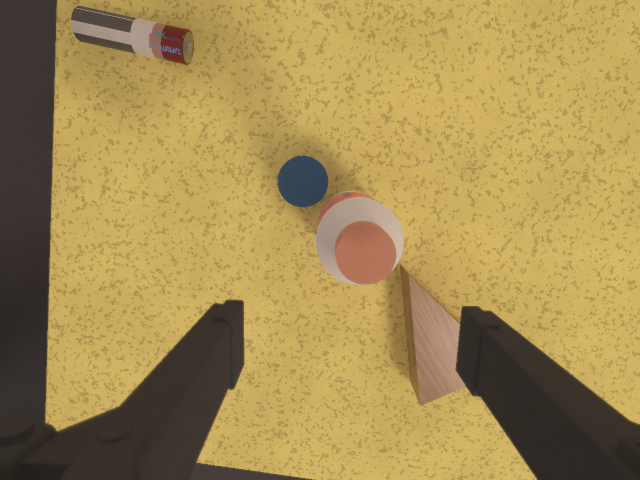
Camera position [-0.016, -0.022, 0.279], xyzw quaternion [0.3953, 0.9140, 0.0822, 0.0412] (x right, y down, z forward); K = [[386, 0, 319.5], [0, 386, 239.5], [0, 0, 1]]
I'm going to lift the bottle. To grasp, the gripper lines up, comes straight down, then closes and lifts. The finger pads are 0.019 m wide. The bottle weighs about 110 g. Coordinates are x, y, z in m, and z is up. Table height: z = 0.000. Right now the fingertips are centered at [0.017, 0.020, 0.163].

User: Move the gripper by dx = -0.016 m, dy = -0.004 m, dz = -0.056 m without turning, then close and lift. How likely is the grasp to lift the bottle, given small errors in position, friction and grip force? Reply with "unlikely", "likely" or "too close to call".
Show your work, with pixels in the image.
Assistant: Open fingertips: [285, 251] and [435, 255]
Their height above the table: 0.107 m
Way in: clear.
Between the pads: nothing. They close 0.003 m short of it.
Answer: unlikely
